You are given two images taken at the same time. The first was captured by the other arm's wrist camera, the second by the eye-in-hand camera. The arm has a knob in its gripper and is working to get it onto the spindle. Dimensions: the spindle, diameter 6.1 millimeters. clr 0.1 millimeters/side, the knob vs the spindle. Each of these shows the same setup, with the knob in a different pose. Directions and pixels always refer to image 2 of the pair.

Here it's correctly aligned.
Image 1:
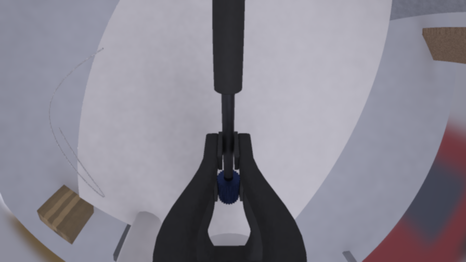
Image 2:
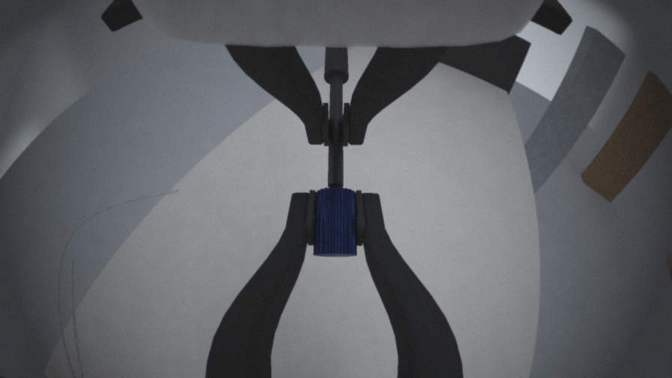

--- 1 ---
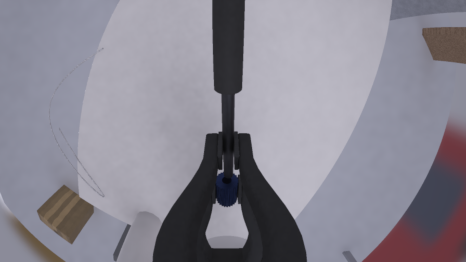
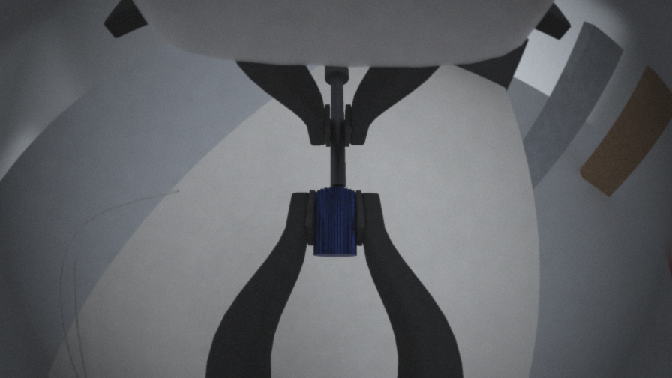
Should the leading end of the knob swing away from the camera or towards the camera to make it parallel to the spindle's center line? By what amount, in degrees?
Towards, 1°
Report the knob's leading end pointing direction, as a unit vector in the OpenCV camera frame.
[0.01, -0.94, 0.34]
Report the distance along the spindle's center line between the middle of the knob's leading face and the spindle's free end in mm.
3 mm
